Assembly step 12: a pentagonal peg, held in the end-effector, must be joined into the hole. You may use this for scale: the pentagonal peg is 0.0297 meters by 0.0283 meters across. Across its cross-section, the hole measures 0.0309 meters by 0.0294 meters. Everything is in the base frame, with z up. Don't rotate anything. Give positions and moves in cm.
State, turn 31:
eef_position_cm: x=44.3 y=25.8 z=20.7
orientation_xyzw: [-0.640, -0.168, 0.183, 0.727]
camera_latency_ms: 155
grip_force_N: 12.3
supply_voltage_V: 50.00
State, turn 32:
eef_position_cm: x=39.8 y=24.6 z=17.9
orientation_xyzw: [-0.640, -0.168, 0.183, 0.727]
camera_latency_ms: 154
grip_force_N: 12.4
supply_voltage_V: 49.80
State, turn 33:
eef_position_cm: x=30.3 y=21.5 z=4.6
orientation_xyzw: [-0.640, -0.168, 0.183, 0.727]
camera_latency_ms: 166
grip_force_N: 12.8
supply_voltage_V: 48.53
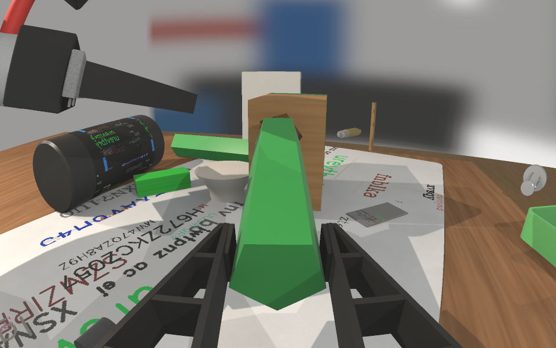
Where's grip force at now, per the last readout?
12.8 N
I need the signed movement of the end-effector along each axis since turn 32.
x=-9.5 y=-3.1 z=-13.3
